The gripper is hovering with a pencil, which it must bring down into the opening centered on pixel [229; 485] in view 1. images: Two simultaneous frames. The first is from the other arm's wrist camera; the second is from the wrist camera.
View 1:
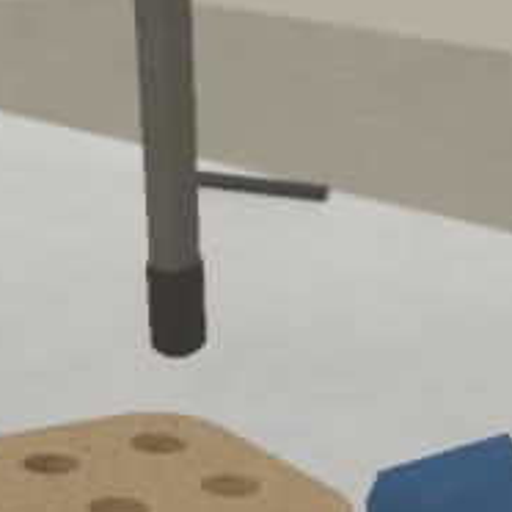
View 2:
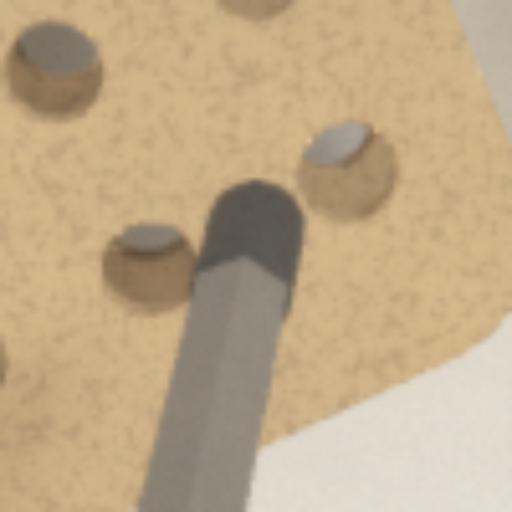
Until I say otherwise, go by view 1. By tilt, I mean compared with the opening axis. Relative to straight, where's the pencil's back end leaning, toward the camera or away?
It's leaning toward the camera.

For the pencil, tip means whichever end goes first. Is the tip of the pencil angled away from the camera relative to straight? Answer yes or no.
yes

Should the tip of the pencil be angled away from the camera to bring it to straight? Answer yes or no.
no

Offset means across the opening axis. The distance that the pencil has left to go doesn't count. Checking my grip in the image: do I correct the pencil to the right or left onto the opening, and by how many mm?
Right, 8.3 mm

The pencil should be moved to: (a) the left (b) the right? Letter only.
b

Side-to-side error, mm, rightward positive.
-8.3 mm

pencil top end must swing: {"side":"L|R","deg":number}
{"side":"R","deg":5.5}

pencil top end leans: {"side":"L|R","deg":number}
{"side":"L","deg":5.5}

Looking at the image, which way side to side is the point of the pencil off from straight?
Right

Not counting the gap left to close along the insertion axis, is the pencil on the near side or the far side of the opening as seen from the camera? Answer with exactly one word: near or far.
near

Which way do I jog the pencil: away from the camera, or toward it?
away

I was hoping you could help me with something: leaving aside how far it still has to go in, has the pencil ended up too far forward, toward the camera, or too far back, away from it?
forward
